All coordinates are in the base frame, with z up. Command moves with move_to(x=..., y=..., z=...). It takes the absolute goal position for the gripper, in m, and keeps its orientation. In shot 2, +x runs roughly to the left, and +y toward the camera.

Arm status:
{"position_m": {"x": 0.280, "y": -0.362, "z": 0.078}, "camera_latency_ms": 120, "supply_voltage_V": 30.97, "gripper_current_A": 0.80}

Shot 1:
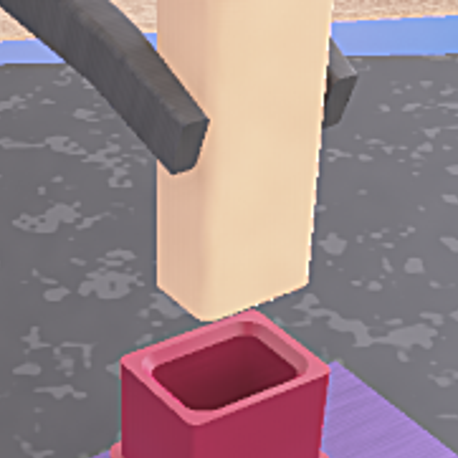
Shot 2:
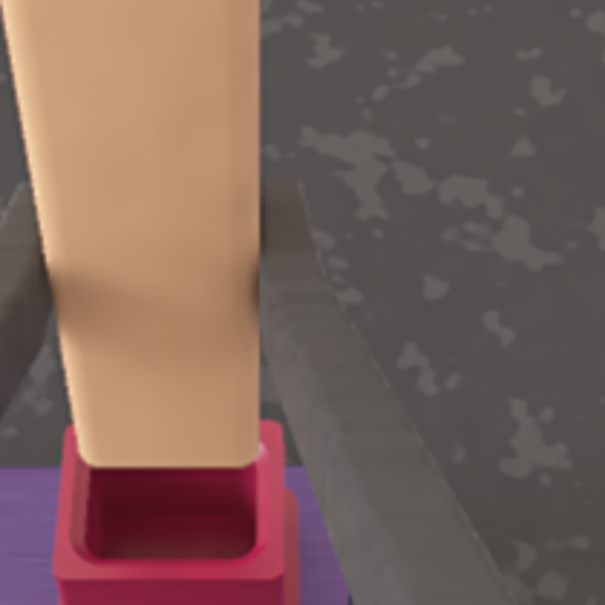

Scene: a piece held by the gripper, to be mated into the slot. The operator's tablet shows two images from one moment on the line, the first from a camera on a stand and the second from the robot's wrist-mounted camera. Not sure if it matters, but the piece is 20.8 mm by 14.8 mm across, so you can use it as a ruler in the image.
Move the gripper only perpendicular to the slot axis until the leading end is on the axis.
move_to(x=0.281, y=-0.360, z=0.078)
